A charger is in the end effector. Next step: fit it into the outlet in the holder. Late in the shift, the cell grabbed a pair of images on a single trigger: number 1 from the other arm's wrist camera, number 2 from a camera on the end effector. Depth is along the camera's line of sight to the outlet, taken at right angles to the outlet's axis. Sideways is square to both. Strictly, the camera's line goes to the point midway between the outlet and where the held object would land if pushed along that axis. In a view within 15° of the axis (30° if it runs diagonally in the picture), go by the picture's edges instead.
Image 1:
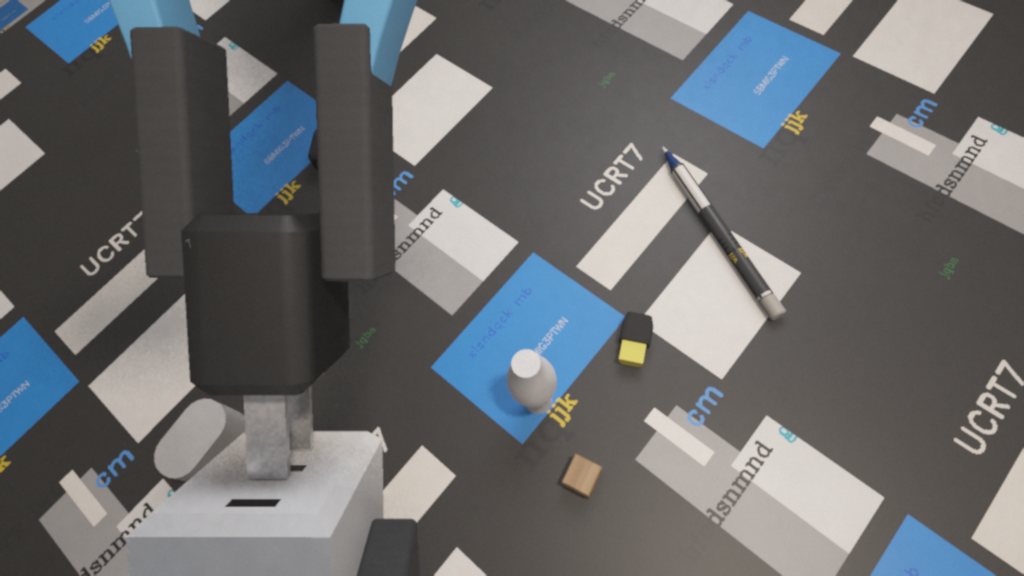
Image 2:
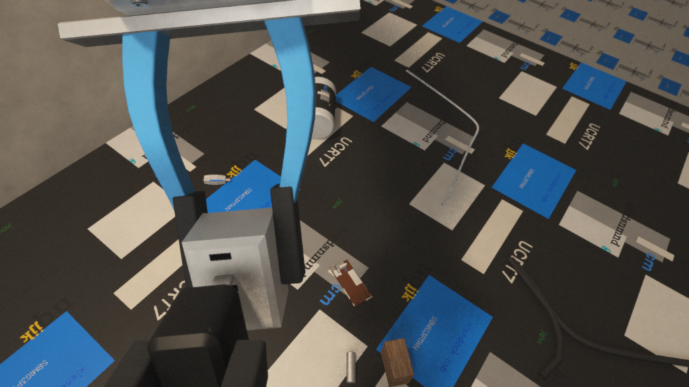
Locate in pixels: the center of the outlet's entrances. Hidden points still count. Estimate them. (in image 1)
(269, 484)
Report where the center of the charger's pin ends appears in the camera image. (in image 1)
(282, 463)
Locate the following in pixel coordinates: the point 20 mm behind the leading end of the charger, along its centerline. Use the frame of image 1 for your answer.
(277, 347)
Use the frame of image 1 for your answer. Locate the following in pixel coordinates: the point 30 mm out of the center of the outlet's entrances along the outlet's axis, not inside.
(260, 296)
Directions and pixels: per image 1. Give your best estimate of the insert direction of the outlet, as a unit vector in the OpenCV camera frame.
[-0.01, 0.99, 0.13]
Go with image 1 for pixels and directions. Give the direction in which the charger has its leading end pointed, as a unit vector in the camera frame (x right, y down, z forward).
[-0.01, 0.99, 0.13]
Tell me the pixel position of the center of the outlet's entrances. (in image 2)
(224, 273)
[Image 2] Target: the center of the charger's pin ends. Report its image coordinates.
(228, 291)
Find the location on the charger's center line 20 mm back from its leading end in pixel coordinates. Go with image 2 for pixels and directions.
(213, 329)
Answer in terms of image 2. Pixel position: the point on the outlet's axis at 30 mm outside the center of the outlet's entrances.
(197, 330)
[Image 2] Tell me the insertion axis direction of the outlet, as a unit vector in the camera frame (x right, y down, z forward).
[-0.01, -0.36, 0.93]
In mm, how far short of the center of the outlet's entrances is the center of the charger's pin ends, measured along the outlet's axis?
0 mm
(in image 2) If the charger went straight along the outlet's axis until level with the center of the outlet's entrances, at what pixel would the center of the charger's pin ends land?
(229, 291)
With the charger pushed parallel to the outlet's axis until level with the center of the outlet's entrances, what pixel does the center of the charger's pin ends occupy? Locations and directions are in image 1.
(282, 465)
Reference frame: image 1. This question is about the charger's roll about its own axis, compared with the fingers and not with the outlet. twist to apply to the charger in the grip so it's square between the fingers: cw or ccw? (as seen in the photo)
cw
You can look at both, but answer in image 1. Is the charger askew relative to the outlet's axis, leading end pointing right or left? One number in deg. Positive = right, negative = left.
0.0
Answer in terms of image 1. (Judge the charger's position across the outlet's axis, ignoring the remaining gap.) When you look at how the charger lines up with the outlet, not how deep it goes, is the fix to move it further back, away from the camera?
No
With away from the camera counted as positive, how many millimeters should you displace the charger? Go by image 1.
-7 mm
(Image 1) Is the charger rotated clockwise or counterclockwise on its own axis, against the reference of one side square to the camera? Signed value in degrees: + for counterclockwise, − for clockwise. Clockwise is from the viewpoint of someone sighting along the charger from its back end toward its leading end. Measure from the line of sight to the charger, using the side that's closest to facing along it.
-19.1
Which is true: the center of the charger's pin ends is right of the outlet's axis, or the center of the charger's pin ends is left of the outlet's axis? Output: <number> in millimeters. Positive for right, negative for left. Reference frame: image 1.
2
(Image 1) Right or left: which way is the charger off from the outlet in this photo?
It's off to the right.
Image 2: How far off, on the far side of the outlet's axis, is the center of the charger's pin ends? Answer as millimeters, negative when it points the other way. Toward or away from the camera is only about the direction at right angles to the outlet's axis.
6
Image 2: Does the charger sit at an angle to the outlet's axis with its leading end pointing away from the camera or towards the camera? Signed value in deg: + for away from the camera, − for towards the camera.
0.0
